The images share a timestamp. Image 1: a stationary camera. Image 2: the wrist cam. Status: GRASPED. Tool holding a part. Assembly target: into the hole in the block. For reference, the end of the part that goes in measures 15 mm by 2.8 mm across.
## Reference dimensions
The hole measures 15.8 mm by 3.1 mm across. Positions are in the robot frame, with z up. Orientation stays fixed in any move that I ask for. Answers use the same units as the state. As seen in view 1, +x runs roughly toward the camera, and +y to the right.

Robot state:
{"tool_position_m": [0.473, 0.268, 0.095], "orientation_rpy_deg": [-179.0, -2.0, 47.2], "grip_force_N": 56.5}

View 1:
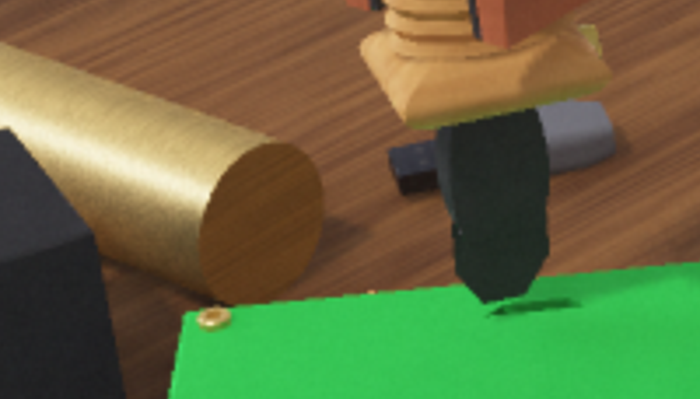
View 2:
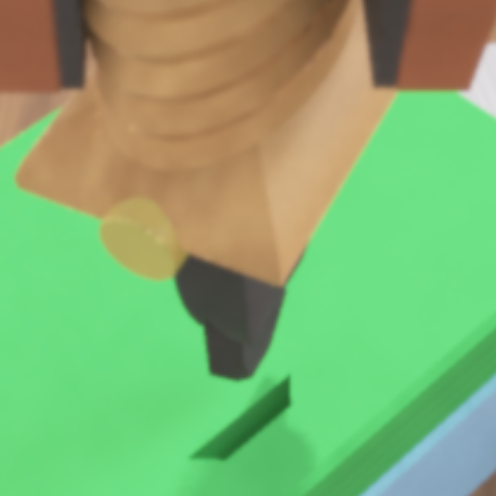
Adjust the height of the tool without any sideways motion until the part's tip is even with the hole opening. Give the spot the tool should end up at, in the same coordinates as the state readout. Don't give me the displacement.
[0.473, 0.268, 0.091]
